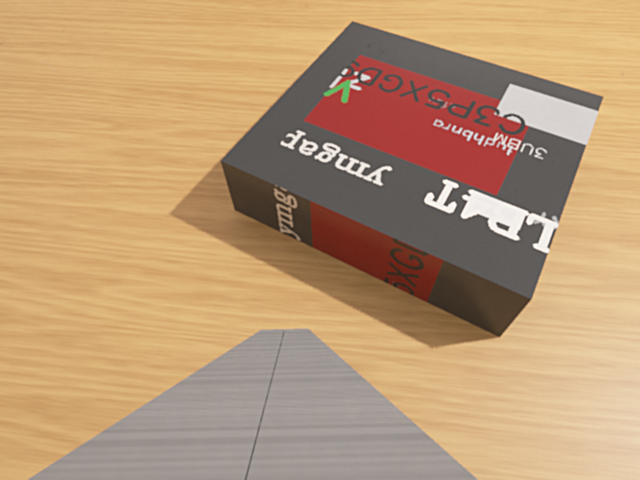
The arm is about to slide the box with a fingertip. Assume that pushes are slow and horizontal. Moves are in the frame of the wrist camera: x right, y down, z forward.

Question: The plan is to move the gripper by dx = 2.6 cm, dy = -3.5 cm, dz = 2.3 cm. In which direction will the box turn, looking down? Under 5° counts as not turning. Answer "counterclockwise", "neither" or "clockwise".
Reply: neither

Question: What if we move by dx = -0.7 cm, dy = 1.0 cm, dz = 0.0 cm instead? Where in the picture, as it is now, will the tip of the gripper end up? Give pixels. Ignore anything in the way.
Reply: (258, 388)
